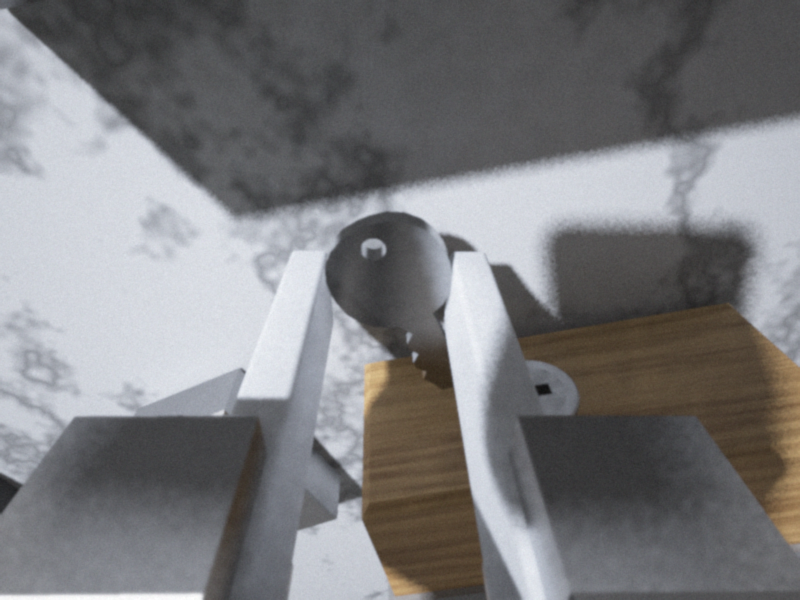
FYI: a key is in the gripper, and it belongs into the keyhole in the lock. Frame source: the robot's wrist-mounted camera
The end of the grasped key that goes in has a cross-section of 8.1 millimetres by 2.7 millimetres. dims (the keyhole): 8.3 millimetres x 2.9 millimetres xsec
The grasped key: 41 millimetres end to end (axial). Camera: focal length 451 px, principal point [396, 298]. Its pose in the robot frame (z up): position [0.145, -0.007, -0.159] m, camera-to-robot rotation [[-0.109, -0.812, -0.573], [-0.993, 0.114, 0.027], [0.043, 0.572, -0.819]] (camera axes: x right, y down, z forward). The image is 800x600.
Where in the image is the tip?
[447, 383]
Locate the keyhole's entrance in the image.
[529, 391]
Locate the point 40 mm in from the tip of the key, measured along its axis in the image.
[364, 227]
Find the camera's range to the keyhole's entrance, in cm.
9.8 cm
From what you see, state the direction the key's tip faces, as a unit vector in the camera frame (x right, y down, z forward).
[0.40, 0.73, 0.56]
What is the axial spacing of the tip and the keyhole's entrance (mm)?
3 mm
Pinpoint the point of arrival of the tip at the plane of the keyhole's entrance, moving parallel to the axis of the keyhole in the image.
[449, 392]
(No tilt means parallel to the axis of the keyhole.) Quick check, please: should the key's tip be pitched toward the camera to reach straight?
Yes
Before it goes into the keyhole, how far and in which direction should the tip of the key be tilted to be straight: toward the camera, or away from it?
3° toward the camera
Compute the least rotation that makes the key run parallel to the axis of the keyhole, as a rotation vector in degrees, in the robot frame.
[0, 1, -13]
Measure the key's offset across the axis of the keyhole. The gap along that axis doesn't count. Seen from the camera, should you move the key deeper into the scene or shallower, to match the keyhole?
Shallower
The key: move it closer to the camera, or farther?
Closer
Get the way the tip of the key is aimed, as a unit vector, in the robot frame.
[-0.96, -0.29, -0.02]
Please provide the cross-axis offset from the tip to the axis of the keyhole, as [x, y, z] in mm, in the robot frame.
[1.2, -16.1, 3.4]
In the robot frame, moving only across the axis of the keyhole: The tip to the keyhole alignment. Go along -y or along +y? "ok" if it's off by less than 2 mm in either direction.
-y
